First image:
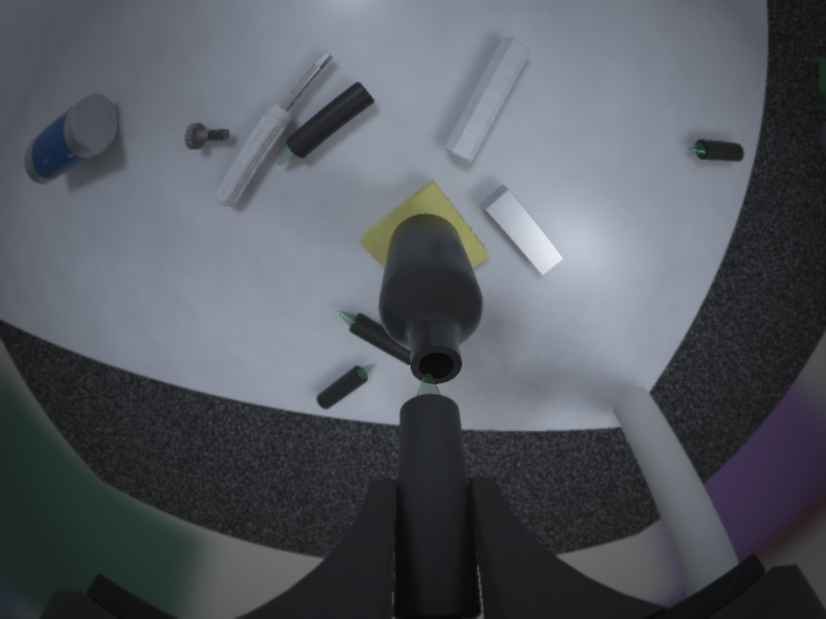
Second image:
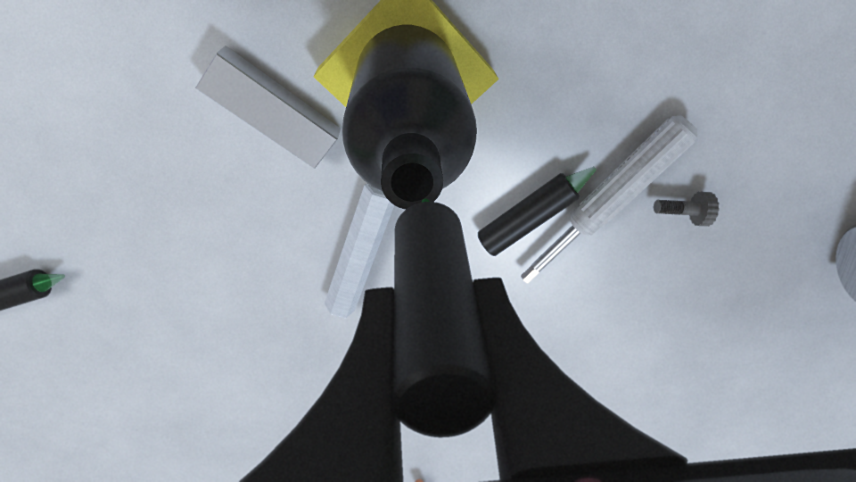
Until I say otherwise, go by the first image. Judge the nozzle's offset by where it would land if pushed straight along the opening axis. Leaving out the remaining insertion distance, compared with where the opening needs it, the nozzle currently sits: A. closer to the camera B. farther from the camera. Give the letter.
A
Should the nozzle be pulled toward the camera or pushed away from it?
pushed
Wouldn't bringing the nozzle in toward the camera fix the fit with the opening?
No
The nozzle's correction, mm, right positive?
3 mm
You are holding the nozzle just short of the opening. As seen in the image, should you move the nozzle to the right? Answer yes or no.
Yes
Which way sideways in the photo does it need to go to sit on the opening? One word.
right
